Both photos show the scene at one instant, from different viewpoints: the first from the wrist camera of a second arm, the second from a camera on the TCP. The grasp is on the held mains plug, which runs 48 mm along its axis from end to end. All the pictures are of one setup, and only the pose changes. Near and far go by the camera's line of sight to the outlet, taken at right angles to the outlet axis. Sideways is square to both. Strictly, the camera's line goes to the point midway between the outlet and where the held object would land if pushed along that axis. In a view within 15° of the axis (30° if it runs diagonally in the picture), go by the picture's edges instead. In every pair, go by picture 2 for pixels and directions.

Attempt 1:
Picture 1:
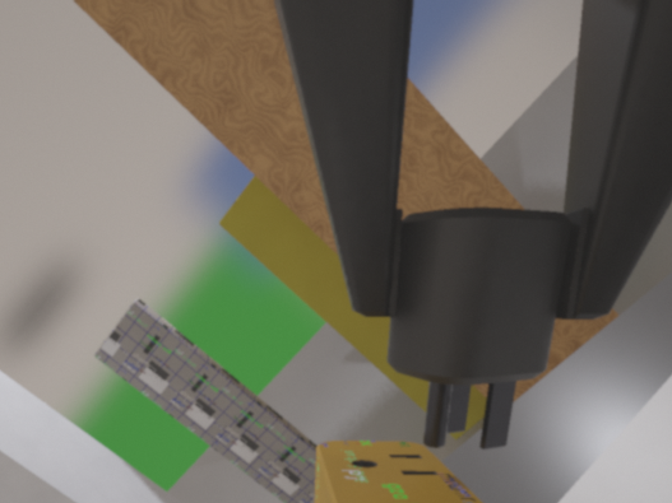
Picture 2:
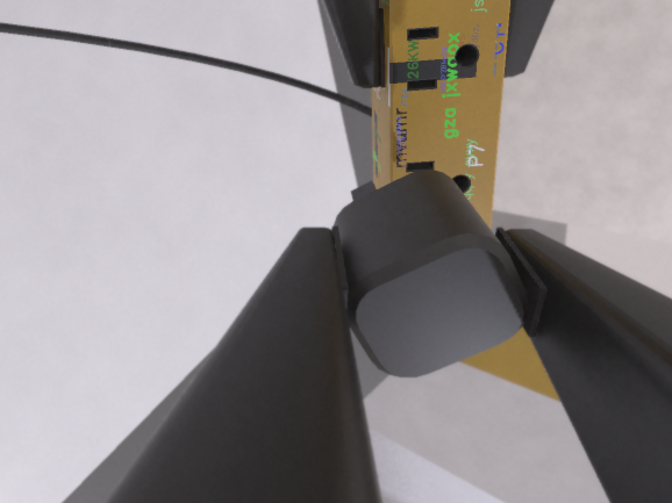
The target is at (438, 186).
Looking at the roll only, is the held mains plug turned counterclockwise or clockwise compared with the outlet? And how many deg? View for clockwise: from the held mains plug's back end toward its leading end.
24 degrees counterclockwise
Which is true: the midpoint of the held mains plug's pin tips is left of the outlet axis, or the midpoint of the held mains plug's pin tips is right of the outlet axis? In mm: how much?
13 mm left

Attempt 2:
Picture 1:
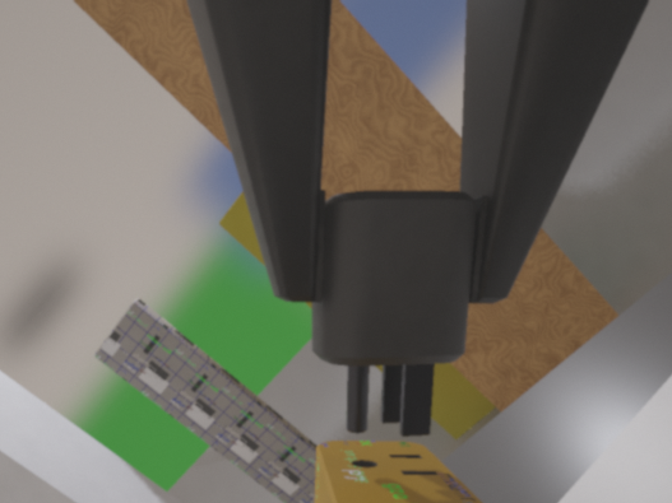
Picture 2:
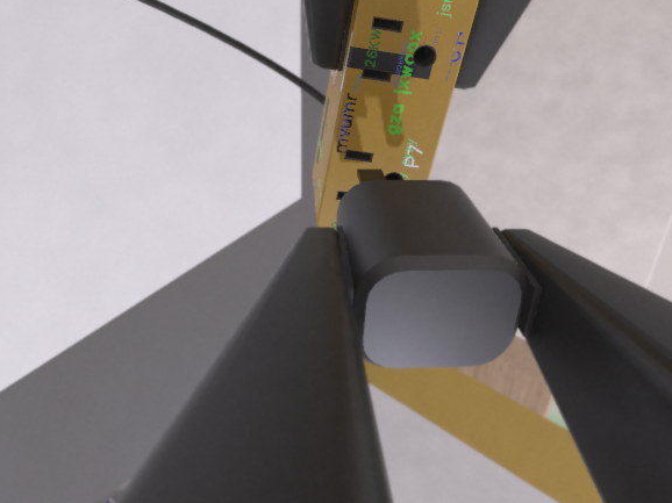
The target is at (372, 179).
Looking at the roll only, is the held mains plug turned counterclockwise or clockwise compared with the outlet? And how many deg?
8 degrees counterclockwise
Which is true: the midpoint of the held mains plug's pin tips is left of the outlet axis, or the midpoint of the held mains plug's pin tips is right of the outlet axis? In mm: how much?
2 mm right

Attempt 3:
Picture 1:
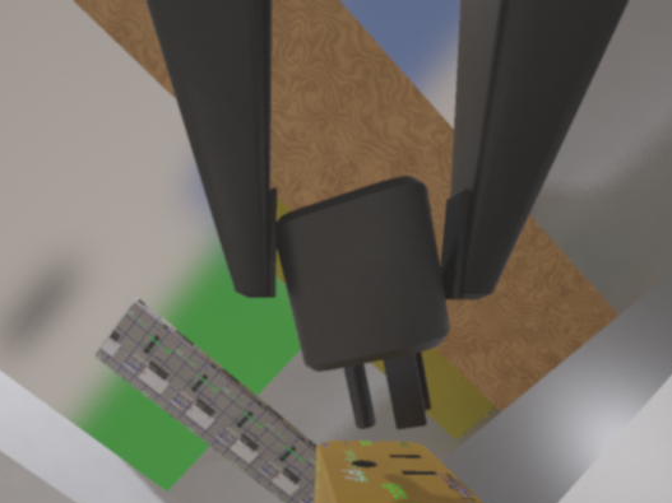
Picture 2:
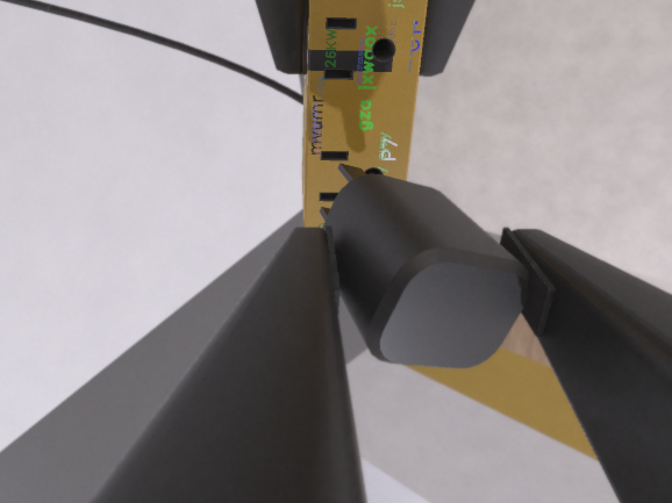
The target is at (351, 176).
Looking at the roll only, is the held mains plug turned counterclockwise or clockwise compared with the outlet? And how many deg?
20 degrees clockwise
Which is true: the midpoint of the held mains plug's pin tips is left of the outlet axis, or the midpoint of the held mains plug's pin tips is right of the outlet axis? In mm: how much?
0 mm

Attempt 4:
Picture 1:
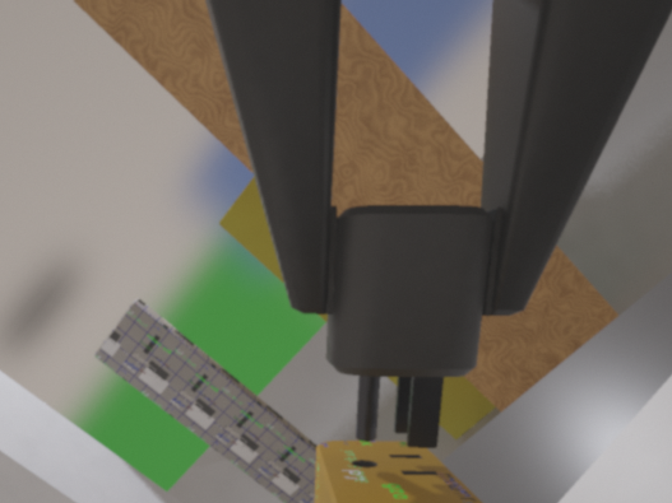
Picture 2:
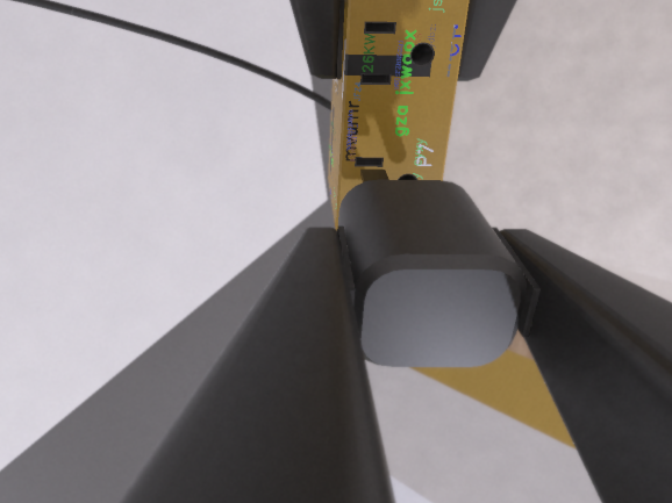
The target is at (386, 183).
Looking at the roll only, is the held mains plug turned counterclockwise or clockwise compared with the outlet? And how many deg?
0 degrees
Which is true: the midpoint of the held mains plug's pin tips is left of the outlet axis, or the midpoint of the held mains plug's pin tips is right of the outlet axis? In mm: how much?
0 mm

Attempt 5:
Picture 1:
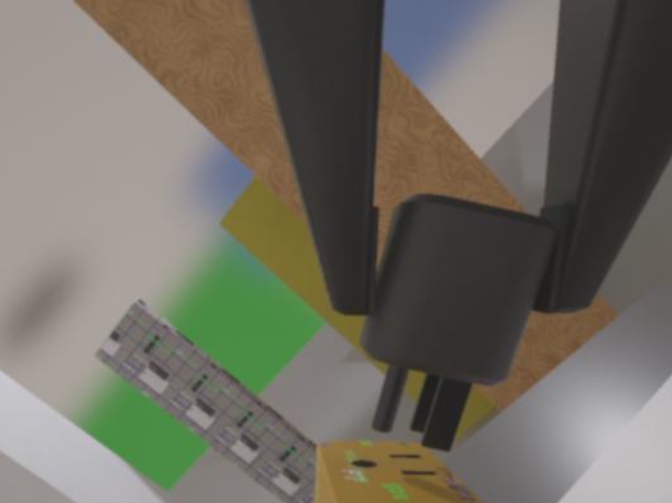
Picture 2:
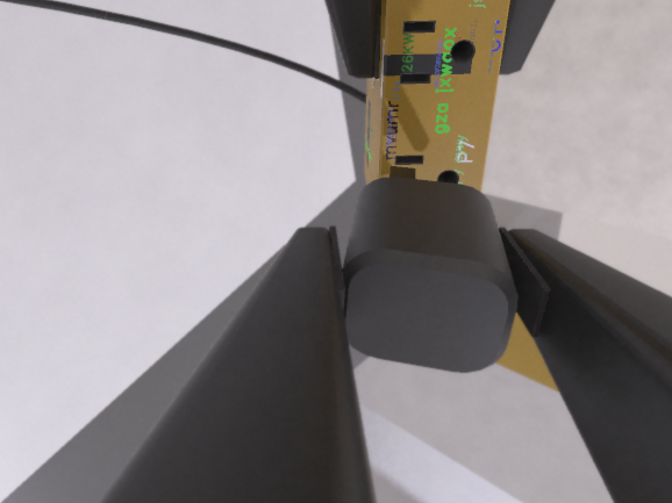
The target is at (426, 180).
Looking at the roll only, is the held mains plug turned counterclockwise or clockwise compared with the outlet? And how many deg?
3 degrees clockwise
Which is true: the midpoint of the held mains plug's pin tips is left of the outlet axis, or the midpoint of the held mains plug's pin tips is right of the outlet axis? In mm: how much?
3 mm left

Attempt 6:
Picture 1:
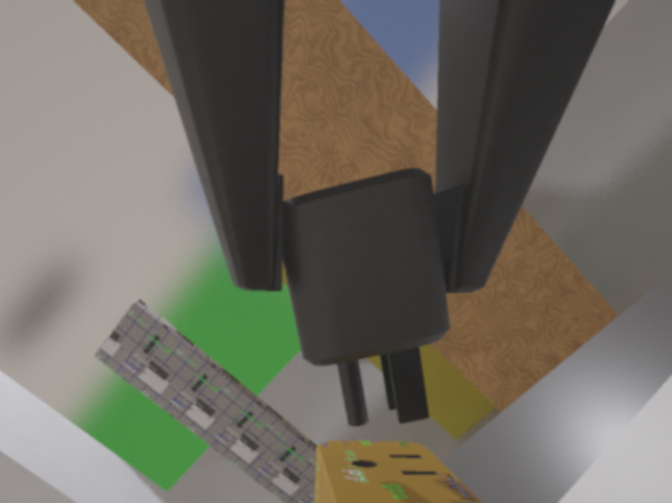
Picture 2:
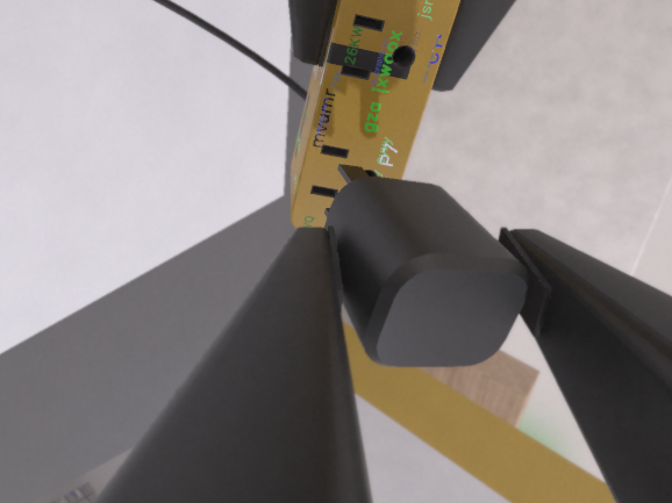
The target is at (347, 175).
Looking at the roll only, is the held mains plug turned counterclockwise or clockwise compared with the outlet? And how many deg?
2 degrees clockwise
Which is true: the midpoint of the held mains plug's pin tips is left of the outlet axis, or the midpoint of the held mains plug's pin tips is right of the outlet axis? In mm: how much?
2 mm right
